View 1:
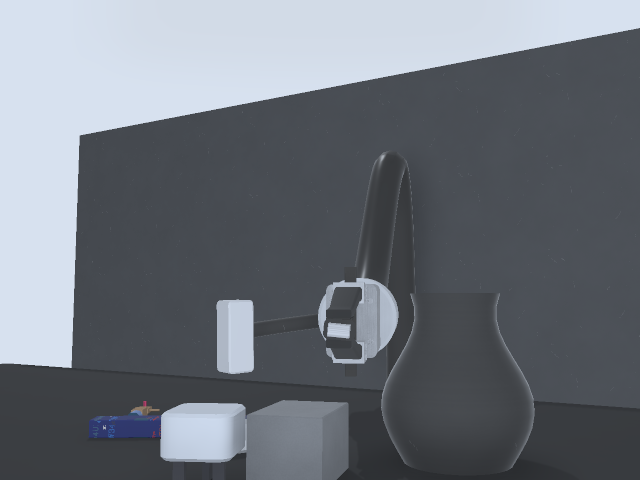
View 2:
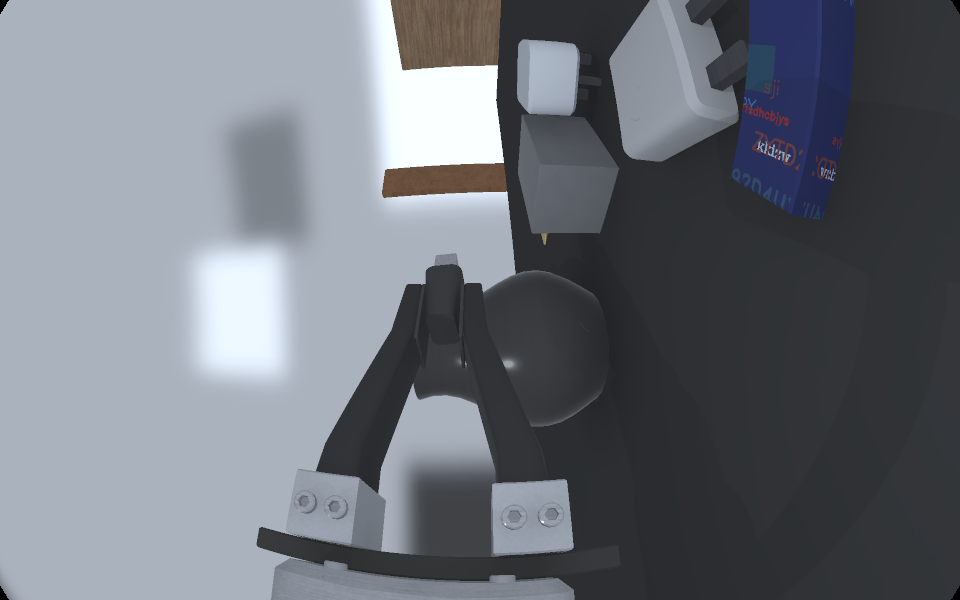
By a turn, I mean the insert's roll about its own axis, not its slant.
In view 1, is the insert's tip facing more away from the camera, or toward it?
toward
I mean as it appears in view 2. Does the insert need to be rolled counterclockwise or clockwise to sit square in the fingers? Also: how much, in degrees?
6 deg clockwise
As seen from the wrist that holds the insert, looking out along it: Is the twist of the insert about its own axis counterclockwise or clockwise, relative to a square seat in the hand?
counterclockwise
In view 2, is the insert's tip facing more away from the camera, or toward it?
away
